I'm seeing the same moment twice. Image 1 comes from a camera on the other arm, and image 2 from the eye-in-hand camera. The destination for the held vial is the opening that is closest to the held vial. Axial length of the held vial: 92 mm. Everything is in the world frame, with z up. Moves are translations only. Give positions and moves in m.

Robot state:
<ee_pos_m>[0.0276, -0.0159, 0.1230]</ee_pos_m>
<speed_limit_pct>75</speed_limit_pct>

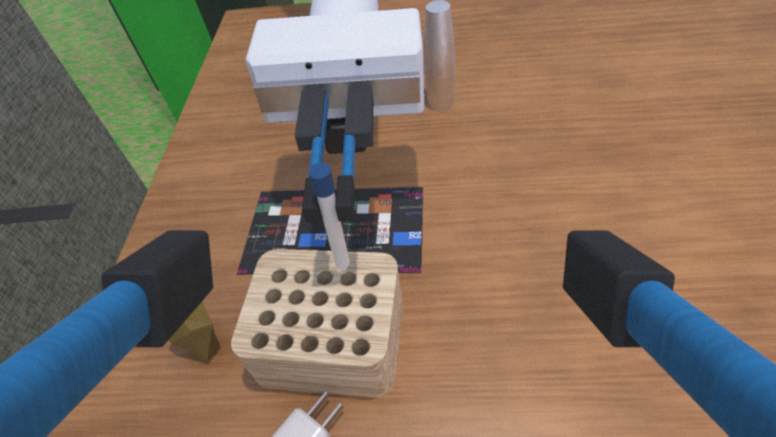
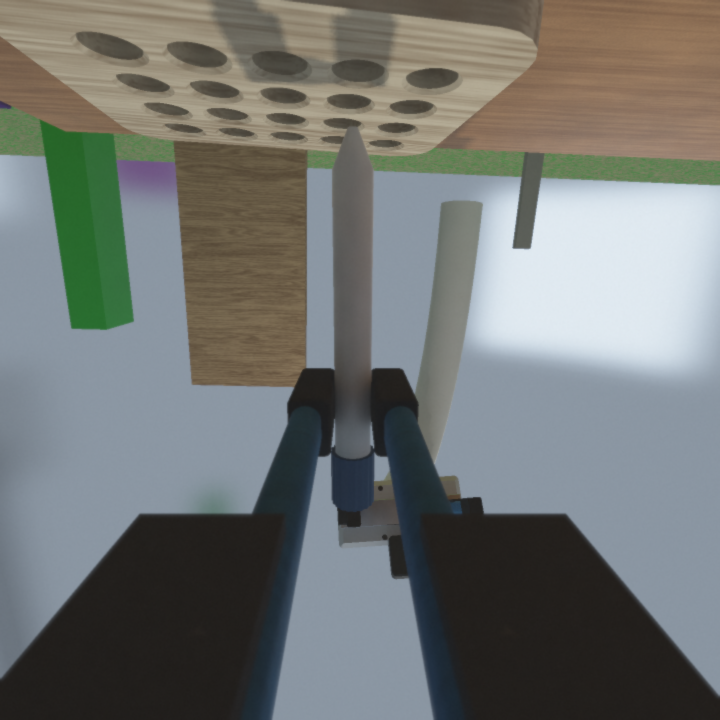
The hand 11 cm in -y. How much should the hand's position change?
[0.0000, -0.1100, 0.0000]
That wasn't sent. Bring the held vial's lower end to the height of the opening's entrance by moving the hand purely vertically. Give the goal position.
[0.0276, -0.0159, 0.1129]
